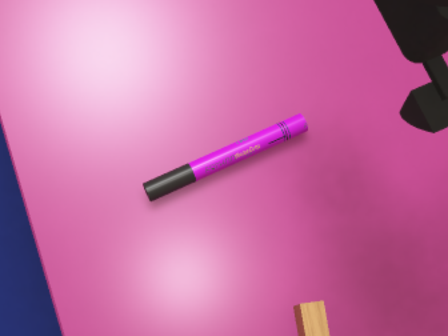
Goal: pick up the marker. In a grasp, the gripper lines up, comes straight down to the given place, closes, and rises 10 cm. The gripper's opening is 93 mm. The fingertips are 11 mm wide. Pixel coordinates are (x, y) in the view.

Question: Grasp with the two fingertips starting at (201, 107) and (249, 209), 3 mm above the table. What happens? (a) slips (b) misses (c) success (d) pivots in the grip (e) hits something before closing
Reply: c
